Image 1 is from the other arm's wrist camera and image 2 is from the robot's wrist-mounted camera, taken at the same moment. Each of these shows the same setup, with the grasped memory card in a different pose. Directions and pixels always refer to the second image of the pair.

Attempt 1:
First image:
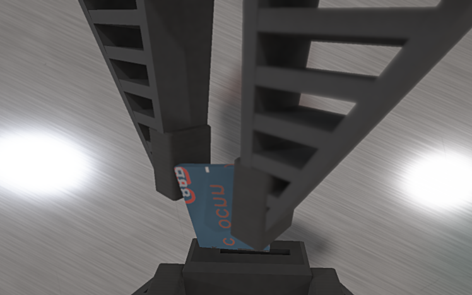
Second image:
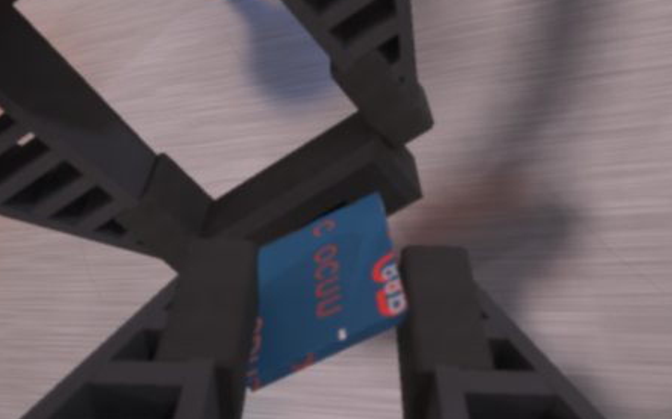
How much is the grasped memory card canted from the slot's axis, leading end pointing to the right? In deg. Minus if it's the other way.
-3

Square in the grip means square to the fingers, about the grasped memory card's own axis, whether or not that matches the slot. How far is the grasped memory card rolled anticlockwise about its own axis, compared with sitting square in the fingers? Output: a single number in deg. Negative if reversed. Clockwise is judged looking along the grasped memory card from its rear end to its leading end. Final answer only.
28

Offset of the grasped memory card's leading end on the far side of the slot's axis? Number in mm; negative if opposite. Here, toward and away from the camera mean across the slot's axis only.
-6

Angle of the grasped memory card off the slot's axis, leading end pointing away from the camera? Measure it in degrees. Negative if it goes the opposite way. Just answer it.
9

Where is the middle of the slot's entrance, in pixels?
(296, 236)

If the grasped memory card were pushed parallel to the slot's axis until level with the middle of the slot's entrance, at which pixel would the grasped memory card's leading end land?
(320, 211)

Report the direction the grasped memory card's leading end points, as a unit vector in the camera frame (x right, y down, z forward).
[-0.08, -0.27, 0.96]

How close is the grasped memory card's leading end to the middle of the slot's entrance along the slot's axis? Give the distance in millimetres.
3 mm

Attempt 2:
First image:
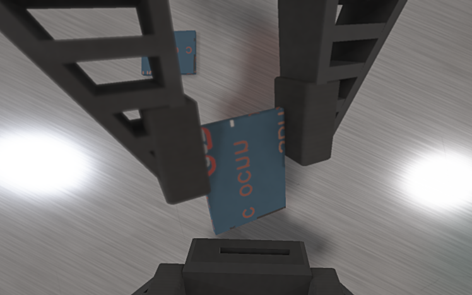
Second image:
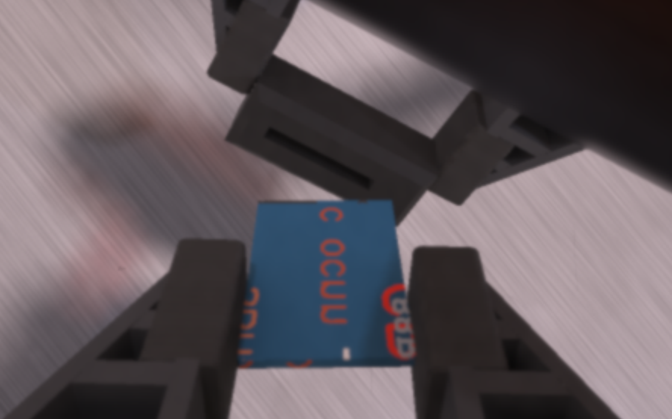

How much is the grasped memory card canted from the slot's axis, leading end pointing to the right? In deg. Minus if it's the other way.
-7

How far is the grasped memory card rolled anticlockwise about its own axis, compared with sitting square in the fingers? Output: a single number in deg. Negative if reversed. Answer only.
0

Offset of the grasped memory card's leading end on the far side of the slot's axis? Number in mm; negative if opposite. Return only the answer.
-2

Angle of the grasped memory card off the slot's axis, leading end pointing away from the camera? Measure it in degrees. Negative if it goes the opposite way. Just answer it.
0

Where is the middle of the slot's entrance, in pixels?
(319, 159)

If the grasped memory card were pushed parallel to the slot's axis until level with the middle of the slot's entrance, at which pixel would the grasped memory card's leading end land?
(334, 153)

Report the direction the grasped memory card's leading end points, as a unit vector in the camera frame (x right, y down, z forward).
[-0.04, -0.46, 0.89]

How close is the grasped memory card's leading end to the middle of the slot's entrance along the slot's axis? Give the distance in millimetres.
16 mm

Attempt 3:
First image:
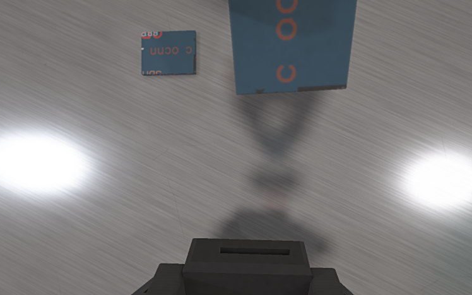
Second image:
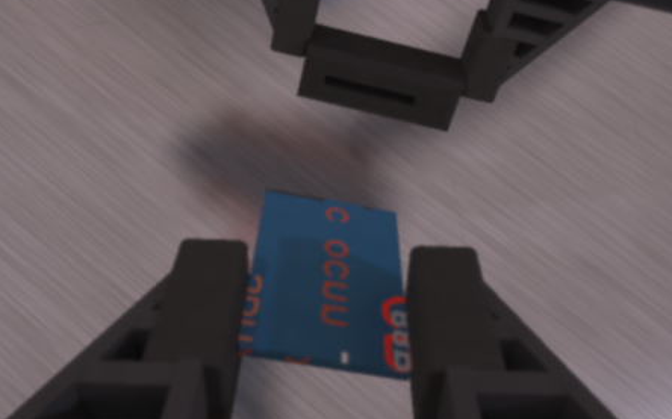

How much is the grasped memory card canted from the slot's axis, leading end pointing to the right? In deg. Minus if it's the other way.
-5

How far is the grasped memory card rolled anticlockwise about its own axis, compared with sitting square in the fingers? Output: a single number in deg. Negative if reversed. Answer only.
-11

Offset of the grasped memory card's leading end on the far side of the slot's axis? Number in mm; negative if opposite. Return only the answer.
-7

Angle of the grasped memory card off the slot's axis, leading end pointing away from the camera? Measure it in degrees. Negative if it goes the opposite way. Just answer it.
0

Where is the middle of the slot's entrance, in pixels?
(370, 90)

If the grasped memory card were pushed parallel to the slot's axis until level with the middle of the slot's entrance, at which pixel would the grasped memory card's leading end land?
(354, 65)

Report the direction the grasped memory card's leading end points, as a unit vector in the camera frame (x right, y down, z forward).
[0.00, -0.47, 0.89]

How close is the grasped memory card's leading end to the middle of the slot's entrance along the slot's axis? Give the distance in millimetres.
54 mm

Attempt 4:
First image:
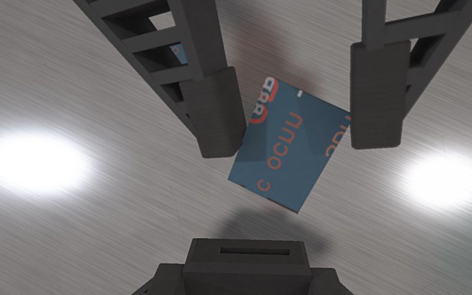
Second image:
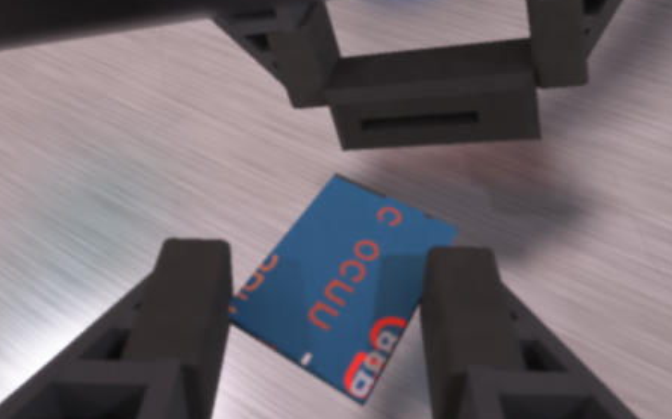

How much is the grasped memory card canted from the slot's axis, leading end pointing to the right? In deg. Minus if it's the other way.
18

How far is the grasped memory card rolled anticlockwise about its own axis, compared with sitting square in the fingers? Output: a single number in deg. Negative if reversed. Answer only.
3

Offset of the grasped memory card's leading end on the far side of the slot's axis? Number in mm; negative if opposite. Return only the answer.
2

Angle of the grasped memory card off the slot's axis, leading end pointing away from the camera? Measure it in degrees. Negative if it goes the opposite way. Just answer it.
-7

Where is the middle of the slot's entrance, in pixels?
(417, 121)

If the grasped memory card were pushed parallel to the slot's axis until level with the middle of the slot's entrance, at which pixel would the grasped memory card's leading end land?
(410, 126)

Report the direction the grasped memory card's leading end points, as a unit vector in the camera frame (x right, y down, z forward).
[0.51, -0.52, 0.69]

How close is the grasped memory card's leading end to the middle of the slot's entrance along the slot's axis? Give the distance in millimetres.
22 mm

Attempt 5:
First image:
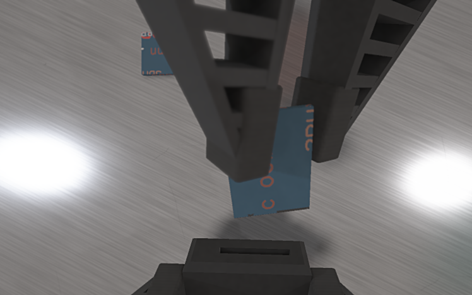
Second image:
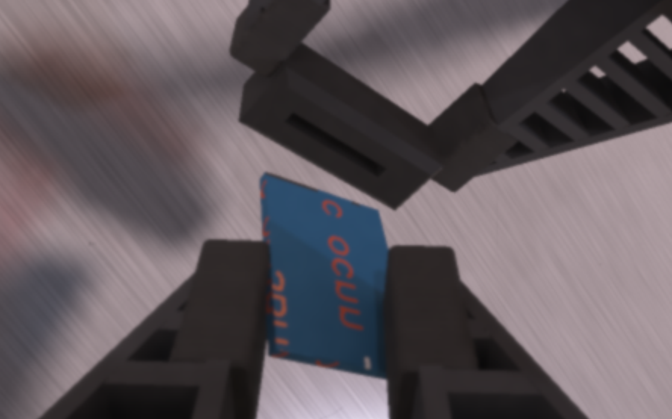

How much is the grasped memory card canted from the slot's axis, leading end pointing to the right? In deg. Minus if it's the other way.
-5

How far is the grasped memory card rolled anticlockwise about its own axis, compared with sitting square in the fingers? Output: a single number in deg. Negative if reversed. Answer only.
-31

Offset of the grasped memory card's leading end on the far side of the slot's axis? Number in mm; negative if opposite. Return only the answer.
-3

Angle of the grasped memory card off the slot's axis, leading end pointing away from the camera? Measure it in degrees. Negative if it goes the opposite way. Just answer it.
-4

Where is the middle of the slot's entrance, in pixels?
(337, 146)

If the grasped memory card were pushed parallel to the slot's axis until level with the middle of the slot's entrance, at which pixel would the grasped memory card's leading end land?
(318, 136)

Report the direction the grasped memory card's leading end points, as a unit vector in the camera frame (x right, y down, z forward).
[-0.16, -0.56, 0.81]

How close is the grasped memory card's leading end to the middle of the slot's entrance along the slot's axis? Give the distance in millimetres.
17 mm
